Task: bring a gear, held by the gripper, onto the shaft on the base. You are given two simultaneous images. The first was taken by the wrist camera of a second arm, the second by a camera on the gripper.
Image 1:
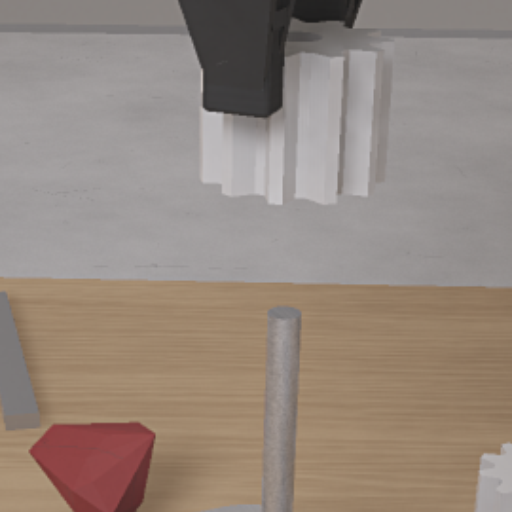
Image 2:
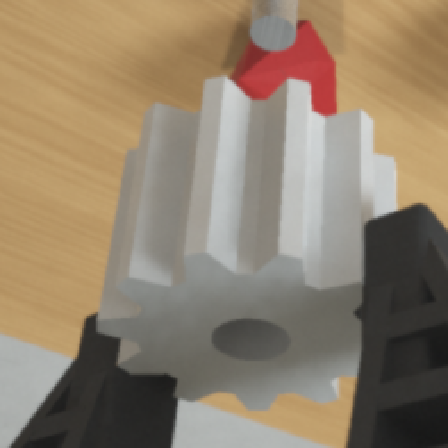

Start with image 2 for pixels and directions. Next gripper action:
It's lined up and straight, so slide it straight on.
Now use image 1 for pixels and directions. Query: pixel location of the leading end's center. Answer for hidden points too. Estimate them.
(292, 176)
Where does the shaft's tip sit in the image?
(284, 312)
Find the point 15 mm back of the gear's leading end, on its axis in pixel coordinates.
(296, 70)
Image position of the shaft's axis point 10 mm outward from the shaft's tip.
(287, 249)
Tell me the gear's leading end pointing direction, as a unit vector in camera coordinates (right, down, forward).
[-0.03, 0.90, 0.44]
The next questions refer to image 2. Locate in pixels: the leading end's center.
(263, 172)
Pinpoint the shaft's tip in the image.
(273, 33)
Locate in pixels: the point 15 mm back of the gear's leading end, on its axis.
(254, 297)
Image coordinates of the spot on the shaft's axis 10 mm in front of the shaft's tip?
(268, 97)
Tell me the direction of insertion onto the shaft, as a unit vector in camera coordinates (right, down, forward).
[-0.02, -0.82, 0.57]
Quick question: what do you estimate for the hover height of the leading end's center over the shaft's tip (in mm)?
21.2 mm
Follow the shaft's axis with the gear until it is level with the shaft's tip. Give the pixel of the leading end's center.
(273, 29)
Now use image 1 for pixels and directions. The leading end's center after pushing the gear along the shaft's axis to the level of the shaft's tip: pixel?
(286, 314)
